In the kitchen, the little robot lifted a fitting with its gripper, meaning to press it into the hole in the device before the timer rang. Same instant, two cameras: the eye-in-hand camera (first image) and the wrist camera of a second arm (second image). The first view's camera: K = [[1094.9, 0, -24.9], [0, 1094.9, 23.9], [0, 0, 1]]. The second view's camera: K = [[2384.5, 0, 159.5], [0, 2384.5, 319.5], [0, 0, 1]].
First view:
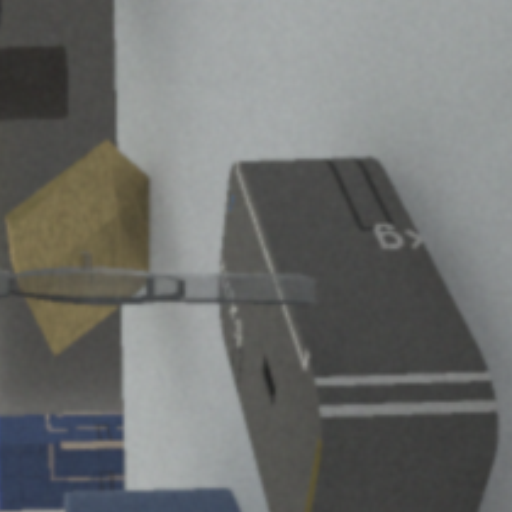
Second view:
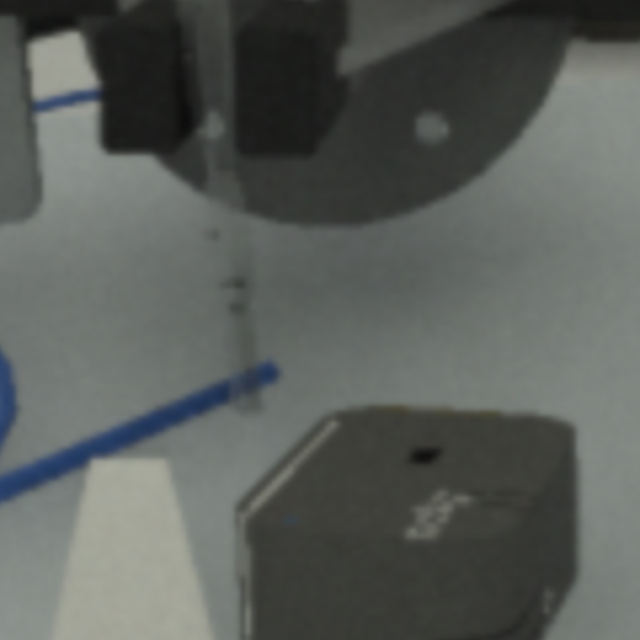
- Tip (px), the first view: (307,289)
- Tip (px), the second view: (247,409)
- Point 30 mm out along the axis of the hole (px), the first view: (7,388)
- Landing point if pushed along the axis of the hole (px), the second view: (247,416)
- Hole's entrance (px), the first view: (268,380)
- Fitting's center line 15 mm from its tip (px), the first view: (151,286)

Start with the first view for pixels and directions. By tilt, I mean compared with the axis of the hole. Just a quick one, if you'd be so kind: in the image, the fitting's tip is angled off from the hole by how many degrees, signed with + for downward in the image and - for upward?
+2.7°

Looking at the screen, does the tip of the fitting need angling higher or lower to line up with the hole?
Higher
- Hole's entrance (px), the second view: (423,455)

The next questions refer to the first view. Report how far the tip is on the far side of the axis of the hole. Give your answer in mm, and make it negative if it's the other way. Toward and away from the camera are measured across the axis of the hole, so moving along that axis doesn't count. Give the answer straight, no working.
-24.2

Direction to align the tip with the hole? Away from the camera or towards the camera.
Away

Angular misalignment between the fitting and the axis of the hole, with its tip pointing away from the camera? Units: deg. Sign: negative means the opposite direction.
2.6
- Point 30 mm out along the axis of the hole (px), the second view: (417,189)

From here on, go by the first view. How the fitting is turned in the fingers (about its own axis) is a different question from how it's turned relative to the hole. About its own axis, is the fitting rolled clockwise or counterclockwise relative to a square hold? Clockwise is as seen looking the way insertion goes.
Counterclockwise
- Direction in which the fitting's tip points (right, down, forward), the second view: [0.11, 0.97, 0.23]
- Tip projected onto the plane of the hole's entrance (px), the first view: (318,289)
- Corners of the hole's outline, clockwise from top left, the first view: (264,355), (275,388), (272,405), (262,371)

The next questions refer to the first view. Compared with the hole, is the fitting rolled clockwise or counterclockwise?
Counterclockwise

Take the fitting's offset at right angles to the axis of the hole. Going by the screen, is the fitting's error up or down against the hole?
The error is up on the screen.

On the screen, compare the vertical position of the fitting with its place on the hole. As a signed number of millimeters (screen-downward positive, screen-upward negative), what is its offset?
-9.0 mm
